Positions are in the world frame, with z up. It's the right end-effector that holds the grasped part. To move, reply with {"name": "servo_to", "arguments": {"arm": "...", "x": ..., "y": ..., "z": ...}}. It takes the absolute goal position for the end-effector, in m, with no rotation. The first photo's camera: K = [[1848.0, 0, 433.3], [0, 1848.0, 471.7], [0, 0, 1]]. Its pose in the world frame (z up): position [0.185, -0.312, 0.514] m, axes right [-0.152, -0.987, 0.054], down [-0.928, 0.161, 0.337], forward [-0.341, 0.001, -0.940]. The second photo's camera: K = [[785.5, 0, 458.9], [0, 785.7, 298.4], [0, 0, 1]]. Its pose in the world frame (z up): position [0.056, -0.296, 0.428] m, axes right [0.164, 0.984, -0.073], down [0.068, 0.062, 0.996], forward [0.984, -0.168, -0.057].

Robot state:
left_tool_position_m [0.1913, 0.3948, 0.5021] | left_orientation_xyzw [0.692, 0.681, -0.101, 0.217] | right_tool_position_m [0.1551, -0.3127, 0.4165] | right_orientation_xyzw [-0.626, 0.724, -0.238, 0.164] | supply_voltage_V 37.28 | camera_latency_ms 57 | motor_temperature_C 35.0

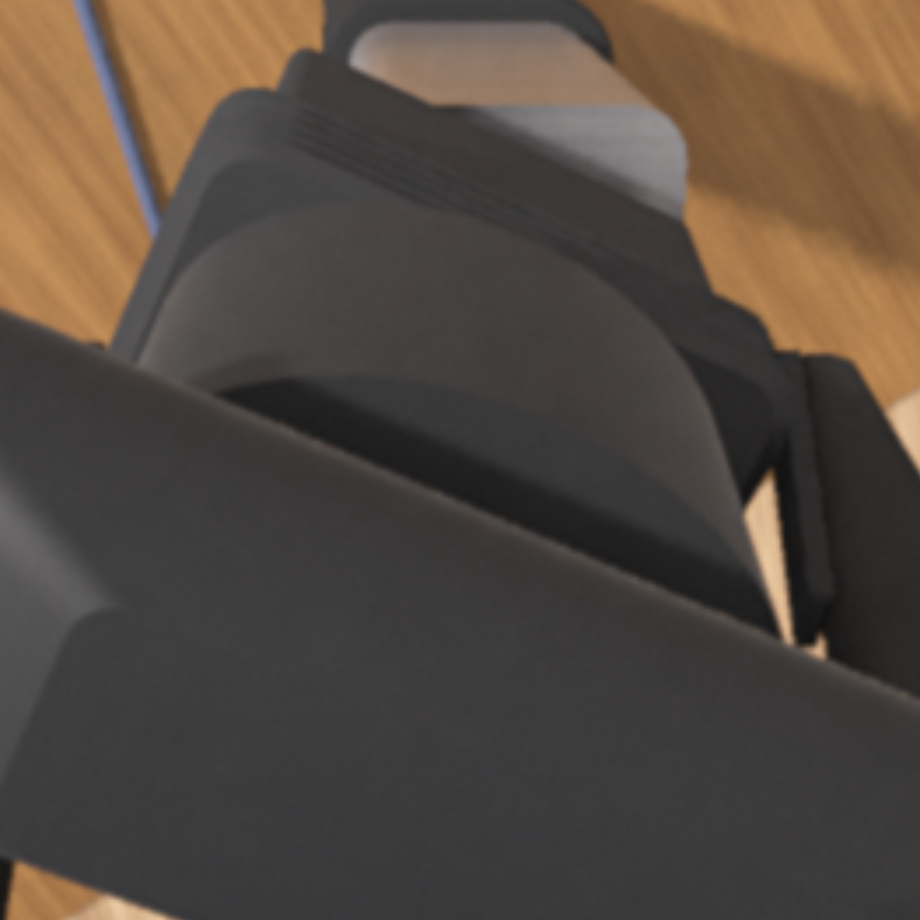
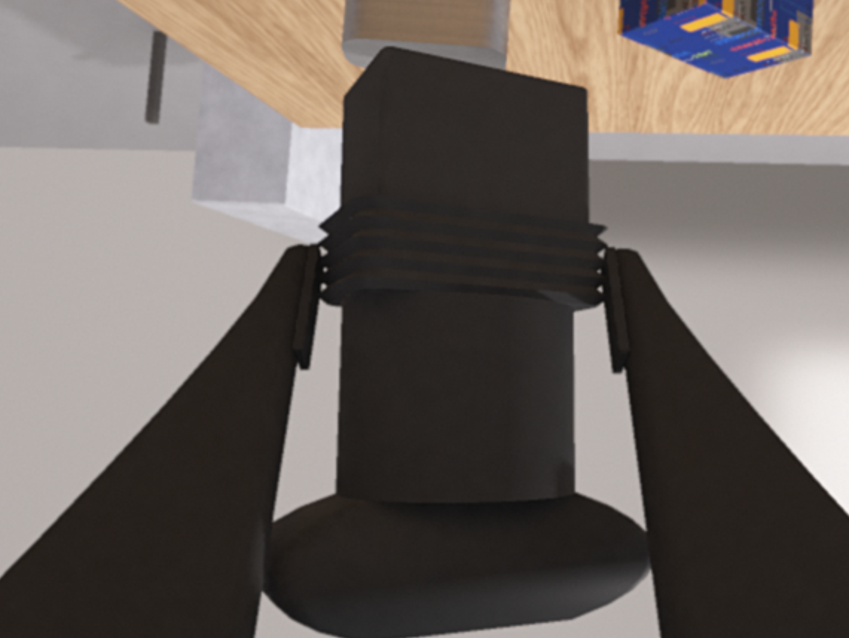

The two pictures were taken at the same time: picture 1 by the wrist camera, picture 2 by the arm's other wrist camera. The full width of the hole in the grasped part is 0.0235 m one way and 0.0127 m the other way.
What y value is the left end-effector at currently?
0.3948
